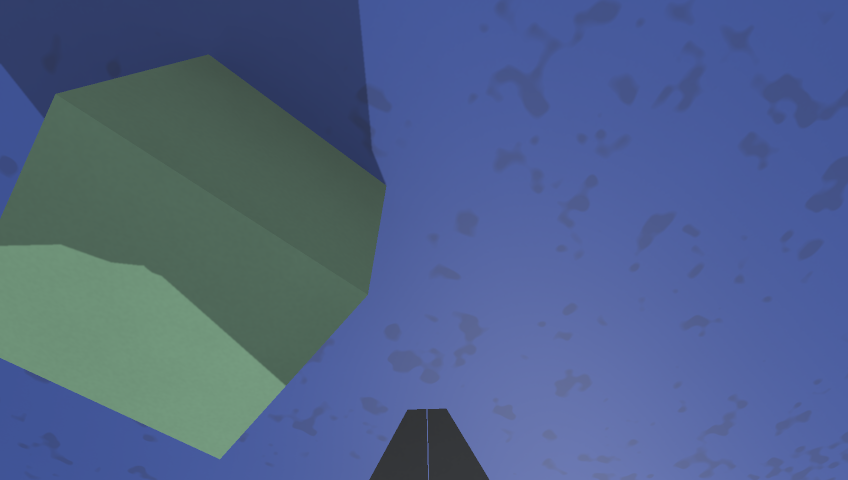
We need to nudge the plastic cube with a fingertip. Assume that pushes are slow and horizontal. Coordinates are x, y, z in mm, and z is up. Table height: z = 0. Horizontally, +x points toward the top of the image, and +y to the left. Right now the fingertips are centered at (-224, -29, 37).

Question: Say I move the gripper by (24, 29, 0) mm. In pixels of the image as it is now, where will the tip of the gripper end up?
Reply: (267, 329)

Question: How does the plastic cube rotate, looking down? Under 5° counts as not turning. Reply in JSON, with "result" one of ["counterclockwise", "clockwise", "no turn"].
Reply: {"result": "no turn"}

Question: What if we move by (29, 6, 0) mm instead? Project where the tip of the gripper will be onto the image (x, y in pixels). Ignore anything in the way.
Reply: (394, 305)

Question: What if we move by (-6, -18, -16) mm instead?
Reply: (497, 383)

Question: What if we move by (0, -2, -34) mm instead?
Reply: (433, 319)

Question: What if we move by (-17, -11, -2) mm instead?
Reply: (476, 466)
